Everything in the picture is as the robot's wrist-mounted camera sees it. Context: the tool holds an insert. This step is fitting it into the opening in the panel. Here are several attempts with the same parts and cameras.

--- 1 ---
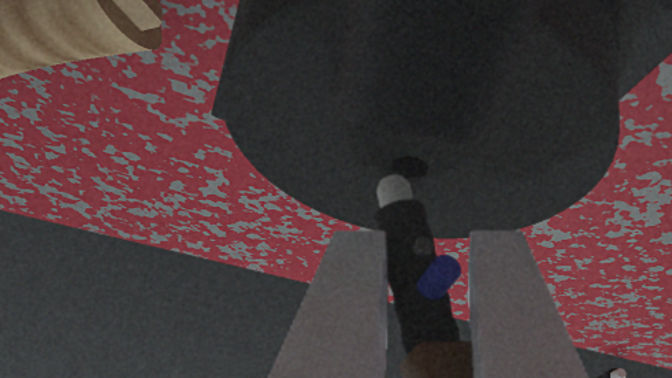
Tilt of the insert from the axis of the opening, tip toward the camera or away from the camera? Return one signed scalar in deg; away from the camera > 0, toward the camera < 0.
+3
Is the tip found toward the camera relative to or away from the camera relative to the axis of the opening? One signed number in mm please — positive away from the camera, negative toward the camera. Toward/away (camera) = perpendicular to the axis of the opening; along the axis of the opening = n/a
+2.7
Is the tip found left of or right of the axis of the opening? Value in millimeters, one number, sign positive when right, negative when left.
-2.2
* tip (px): [392, 183]
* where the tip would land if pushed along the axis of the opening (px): [392, 175]
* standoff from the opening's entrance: 1.2 mm

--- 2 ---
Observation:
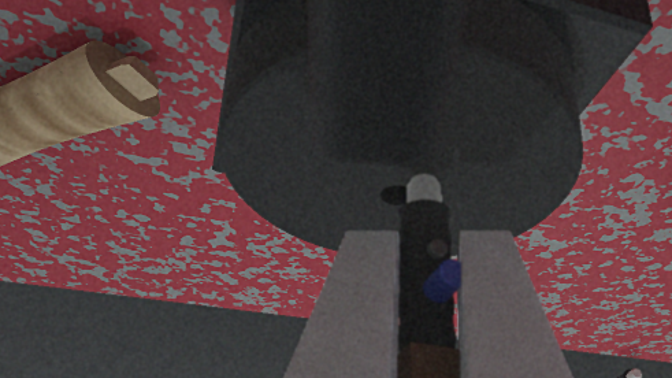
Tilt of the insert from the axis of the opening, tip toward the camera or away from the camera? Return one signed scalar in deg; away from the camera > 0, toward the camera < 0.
0
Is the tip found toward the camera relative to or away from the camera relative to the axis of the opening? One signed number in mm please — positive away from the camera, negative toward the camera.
-6.4
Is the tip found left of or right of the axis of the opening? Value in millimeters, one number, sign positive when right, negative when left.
+3.8
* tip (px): [423, 182]
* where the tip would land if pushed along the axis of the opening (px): [423, 170]
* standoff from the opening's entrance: 1.9 mm

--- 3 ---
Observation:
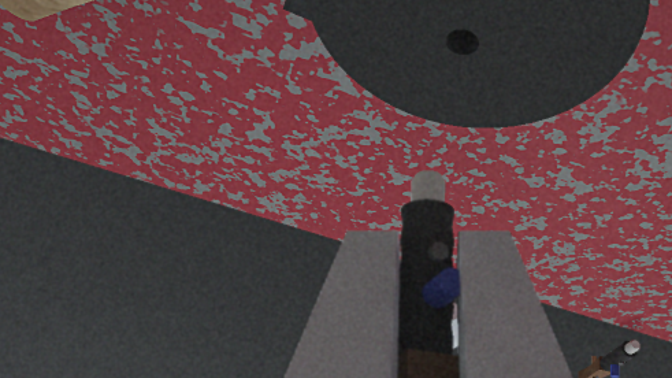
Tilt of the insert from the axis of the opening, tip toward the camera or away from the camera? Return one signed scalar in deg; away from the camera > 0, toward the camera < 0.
-6
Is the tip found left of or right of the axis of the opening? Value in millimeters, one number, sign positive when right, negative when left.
-1.9
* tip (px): [428, 177]
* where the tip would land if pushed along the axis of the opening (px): [450, 40]
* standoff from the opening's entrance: 26.5 mm

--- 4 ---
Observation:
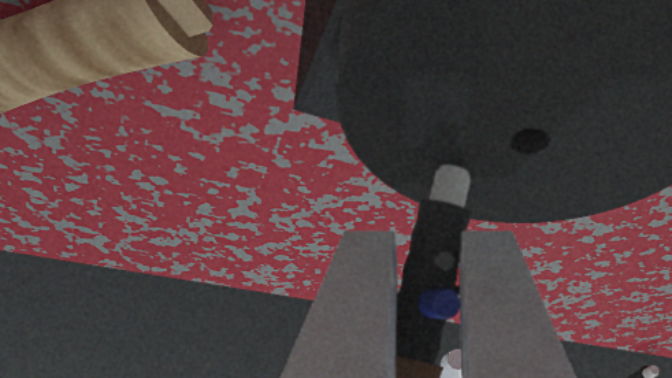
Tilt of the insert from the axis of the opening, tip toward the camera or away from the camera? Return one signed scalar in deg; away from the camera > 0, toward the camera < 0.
-20
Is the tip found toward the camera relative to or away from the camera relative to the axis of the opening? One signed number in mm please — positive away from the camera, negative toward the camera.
+3.8
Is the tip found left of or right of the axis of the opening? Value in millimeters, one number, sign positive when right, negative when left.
-10.1
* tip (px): [454, 169]
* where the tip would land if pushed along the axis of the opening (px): [454, 164]
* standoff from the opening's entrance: 0.9 mm

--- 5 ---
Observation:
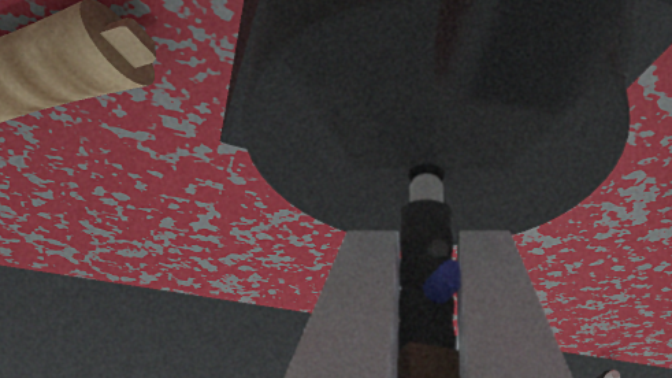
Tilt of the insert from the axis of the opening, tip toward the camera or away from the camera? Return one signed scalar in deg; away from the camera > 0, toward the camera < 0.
0
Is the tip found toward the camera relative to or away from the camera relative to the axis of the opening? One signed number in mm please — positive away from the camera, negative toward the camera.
0.0
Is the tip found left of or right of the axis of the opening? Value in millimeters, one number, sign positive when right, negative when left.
0.0
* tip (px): [426, 181]
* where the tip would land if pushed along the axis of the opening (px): [426, 174]
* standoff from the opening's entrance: 1.2 mm

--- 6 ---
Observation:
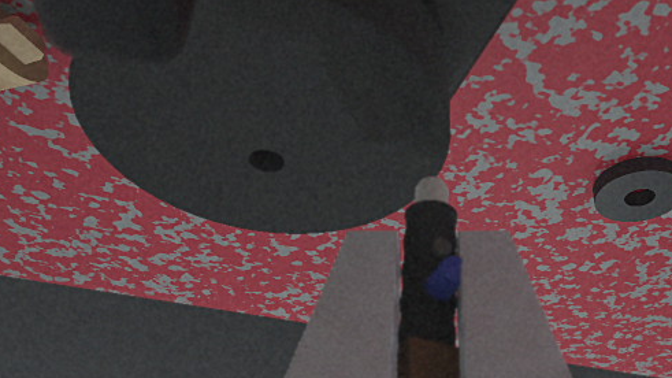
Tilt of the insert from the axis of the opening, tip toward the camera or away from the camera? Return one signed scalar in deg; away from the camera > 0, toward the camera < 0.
+2
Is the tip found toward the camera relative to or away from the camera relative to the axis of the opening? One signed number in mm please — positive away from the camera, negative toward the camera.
-4.4
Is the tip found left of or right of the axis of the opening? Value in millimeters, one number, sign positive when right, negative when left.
+24.0
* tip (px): [432, 185]
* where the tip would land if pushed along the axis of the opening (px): [432, 157]
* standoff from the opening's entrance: 5.0 mm
